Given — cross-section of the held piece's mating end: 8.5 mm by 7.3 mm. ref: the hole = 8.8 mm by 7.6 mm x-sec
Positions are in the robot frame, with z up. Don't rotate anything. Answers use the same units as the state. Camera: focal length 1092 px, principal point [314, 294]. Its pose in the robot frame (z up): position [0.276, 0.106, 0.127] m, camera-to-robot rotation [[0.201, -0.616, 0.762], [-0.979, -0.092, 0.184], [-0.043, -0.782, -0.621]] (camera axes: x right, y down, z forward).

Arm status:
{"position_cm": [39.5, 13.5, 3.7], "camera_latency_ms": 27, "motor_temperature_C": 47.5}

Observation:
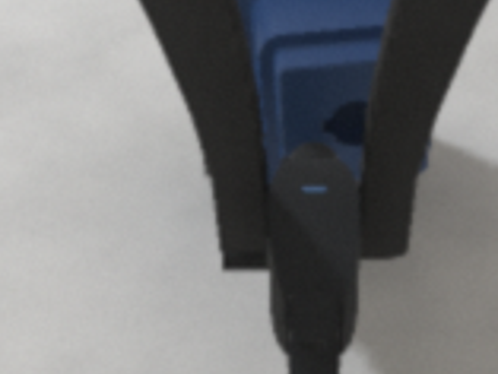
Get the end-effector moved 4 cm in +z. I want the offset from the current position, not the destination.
[0.0, 0.0, 4.0]

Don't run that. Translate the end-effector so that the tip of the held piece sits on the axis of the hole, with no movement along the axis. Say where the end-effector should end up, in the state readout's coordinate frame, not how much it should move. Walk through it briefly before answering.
Now at [39.5, 13.5, 3.7]
Move by [0.2, -0.7, 0.3]
x: 39.5 + 0.2 = 39.7
y: 13.5 - 0.7 = 12.8
z: 3.7 + 0.3 = 4.0
Final answer: [39.7, 12.8, 4.0]
